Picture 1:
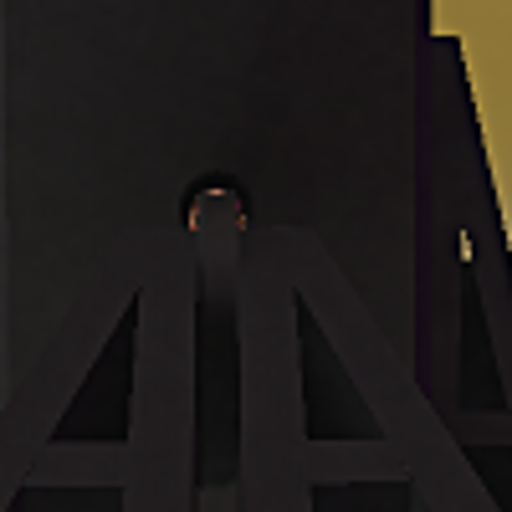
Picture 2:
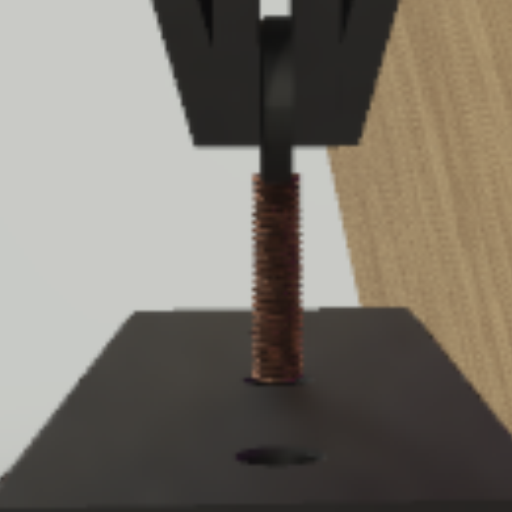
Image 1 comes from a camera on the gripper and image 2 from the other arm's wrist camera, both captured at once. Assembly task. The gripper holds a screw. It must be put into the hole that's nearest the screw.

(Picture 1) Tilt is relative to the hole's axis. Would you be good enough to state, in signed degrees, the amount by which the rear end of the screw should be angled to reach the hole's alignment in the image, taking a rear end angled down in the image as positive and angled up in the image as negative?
-5.4°
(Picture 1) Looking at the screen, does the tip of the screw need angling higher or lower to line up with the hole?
Lower
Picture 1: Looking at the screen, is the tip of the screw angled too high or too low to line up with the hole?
Too high
